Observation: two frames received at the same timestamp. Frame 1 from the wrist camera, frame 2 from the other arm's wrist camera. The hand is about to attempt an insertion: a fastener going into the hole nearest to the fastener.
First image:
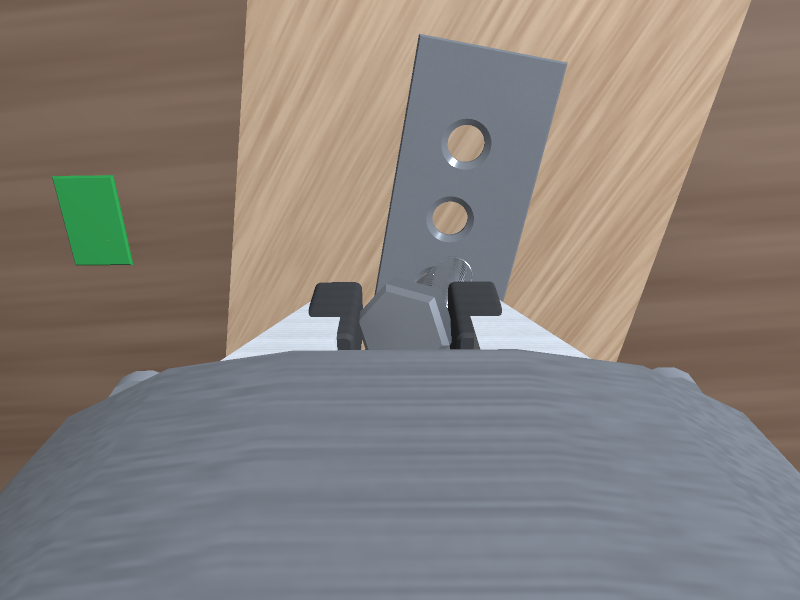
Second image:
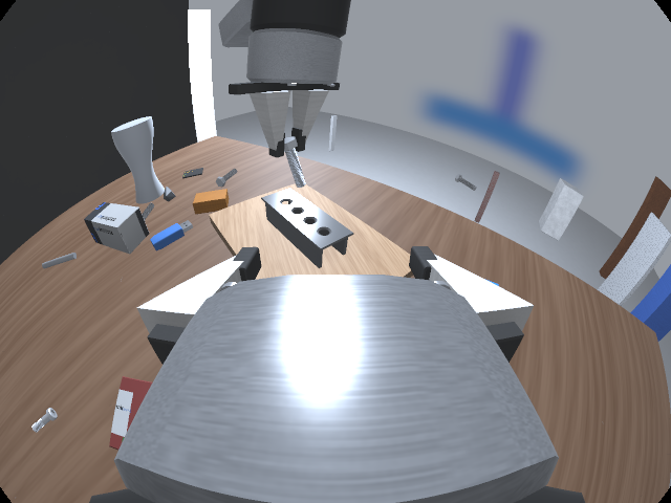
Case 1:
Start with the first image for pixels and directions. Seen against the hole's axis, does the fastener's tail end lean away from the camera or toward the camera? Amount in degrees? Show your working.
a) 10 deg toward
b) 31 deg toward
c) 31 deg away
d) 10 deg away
Leading end at (454, 275)
30 mm back along its center line: (415, 315)
If it were straight, that would be at (459, 346)
The difference has a component of 30.1 px toward the camera
At about 5.74 px/mm, that's 30.1 / 5.74 = 5.2 mm
Its tail end leans asin(5.2 / 30) = 10° that way, so its leading end points away from the camera
So: a

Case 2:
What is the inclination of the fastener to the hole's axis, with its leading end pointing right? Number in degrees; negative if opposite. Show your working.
Leading end at (454, 275)
30 mm back along its center line: (415, 315)
If it were straight, that would be at (459, 346)
The difference has a component of 41.2 px left
At about 6.44 px/mm, that's 41.2 / 6.44 = 6.4 mm
Its tail end leans asin(6.4 / 30) = 12° that way, so its leading end points right
So: +12

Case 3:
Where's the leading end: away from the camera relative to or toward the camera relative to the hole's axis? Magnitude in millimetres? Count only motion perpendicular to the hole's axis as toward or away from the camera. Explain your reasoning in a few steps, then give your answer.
The first image: leading end at (454, 275), hole at (450, 219)
The second image: leading end at (301, 185), hole at (297, 210)
Let g be the gap along the axis, d the offset away from the first image's camera, and s the offset to the right in the first image
s ≈ -0.1 mm
In the first image it looks 11.1 mm out along the axis: 0.28 g + 0.96 d = 11.1
In the second image it looks 19.7 mm out along the axis: 0.84 g - 0.35 d + 0.42 s = 19.7
Solving: g = 25.3 mm, d = 4.2 mm
So: Away, 4.2 mm
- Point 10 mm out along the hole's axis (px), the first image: (451, 232)
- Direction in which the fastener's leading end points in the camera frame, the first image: [0.27, -0.25, 0.93]
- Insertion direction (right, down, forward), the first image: [0.04, -0.41, 0.91]
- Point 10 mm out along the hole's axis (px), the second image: (297, 200)
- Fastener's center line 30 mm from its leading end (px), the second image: (290, 151)
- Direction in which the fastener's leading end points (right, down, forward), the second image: [0.19, 0.66, 0.72]
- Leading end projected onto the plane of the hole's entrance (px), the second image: (301, 212)
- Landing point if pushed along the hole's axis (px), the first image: (451, 236)

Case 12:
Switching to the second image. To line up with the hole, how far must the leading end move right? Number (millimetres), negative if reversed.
-3.1

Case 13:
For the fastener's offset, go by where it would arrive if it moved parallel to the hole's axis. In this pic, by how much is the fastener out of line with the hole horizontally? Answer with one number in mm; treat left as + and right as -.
-3.1 mm
